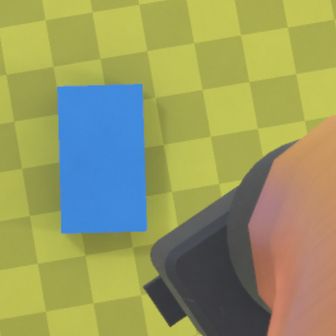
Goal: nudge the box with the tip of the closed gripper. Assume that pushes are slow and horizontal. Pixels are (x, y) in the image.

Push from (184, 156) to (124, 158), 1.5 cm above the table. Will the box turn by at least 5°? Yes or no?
No
